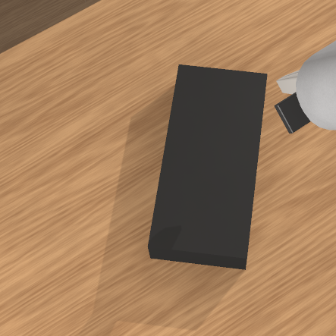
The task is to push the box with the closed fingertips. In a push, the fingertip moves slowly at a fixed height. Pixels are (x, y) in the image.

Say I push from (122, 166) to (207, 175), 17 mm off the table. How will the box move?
It slides, and turns counterclockwise by about 25° (seen from above).

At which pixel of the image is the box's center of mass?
(210, 162)
